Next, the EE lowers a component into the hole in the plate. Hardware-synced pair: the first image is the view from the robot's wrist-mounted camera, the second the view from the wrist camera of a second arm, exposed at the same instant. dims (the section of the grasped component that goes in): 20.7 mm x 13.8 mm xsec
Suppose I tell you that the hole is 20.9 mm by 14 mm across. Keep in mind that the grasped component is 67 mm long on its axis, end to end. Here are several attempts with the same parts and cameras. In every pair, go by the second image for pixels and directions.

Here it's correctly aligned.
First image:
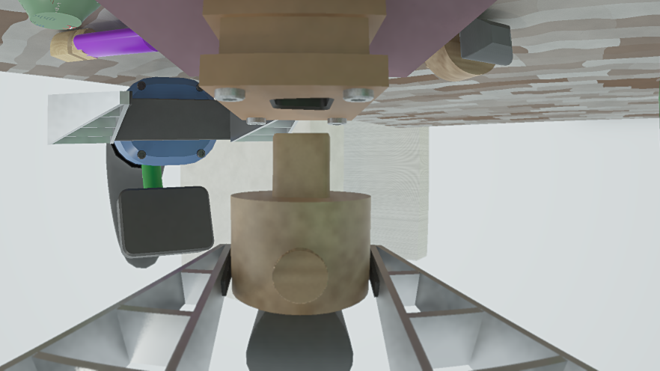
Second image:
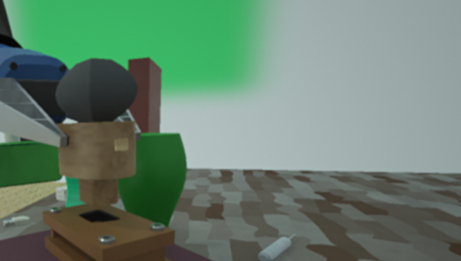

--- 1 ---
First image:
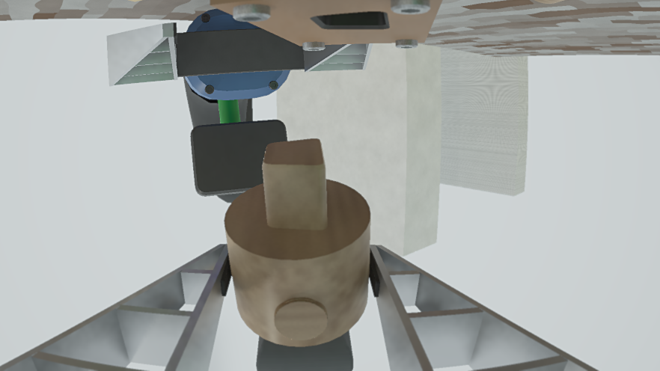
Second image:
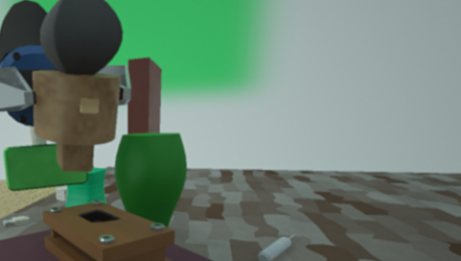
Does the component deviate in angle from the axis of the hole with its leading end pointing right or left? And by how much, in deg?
5 deg left

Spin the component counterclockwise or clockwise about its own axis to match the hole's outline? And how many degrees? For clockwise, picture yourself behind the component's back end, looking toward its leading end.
14 deg counterclockwise

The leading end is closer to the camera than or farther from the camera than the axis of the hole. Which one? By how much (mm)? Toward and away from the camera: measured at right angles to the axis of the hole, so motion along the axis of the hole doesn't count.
10.2 mm closer

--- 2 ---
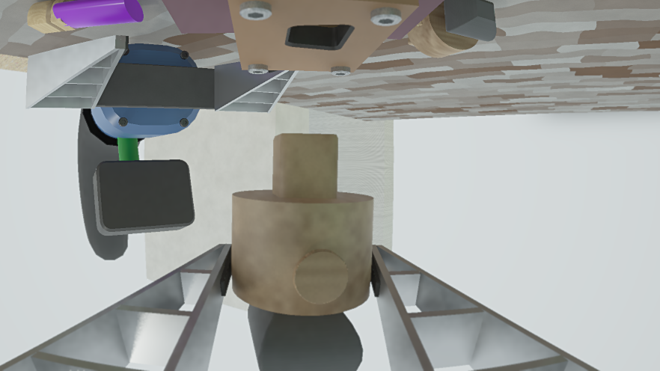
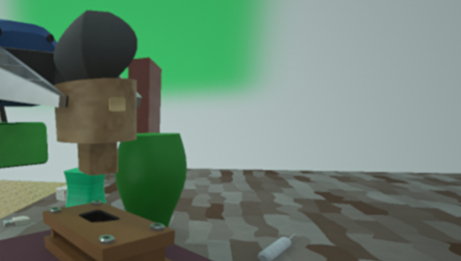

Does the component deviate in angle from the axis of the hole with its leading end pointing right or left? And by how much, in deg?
0 deg

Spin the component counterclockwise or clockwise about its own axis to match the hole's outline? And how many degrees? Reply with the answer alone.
6 deg counterclockwise

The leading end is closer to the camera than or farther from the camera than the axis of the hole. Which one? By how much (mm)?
6.0 mm closer

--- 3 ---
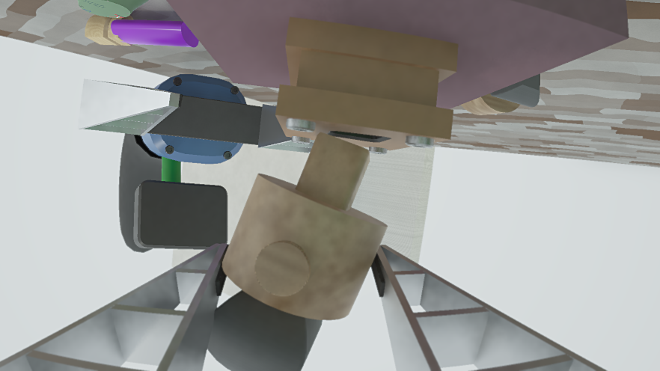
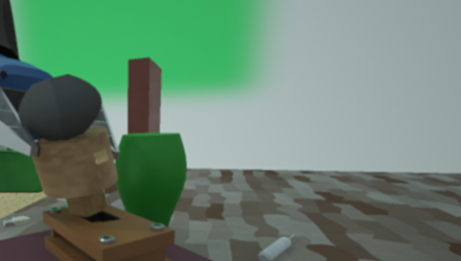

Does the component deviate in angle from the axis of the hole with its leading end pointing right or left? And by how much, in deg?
13 deg right

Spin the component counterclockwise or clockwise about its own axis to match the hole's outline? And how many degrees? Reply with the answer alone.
11 deg clockwise

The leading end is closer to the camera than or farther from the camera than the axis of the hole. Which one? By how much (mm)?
3.1 mm farther

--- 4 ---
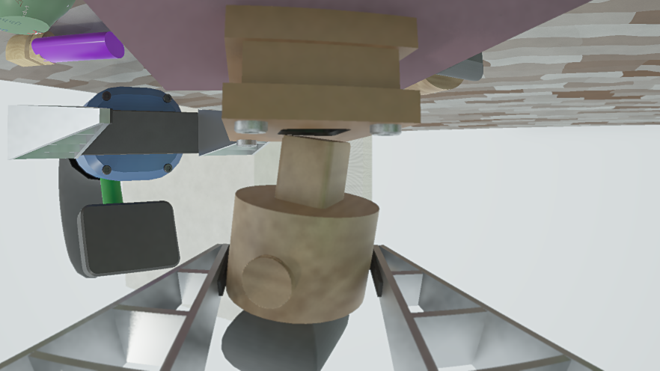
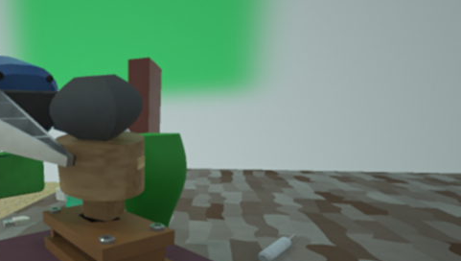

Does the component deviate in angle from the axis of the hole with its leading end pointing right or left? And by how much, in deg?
2 deg right

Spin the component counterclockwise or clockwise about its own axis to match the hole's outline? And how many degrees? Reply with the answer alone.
27 deg clockwise

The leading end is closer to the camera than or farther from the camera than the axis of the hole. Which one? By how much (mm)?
0.5 mm closer
